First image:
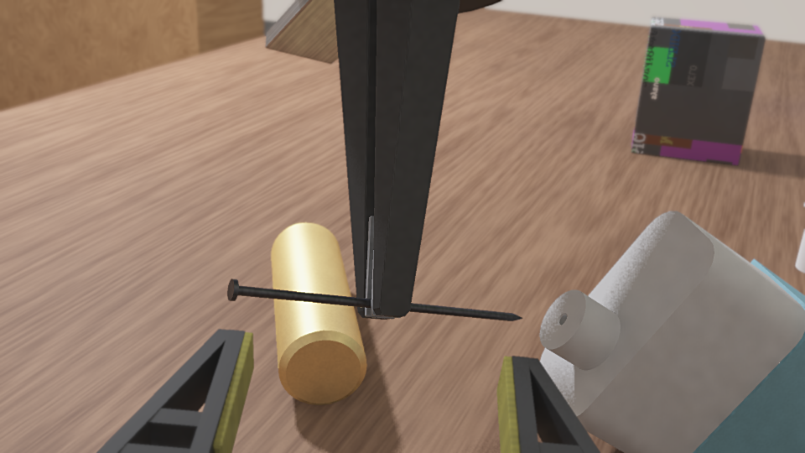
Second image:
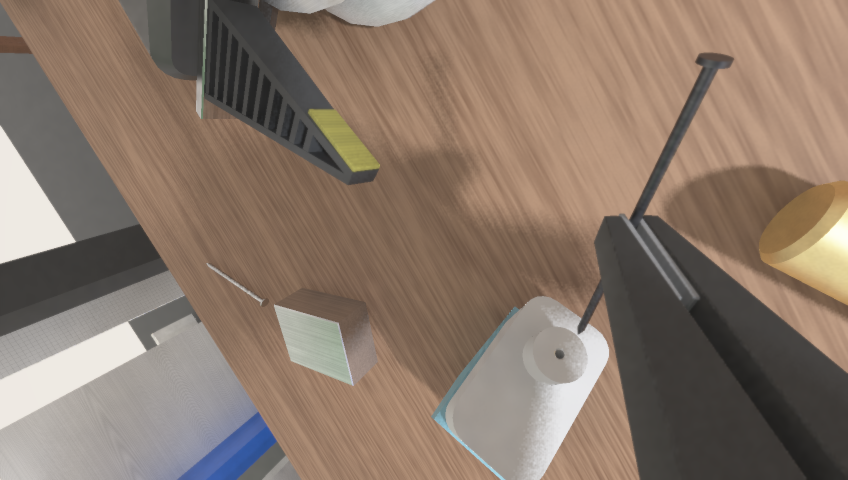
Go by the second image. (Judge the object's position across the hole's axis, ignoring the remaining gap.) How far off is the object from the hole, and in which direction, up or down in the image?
3 mm up
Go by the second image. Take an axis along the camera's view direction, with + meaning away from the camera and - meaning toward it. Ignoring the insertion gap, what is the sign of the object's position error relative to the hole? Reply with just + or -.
+
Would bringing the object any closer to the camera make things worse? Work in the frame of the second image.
No
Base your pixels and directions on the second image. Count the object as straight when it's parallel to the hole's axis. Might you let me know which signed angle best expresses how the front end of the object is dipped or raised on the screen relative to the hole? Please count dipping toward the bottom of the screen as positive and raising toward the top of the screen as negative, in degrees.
+22.2°
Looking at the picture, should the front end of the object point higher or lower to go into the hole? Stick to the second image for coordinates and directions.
higher
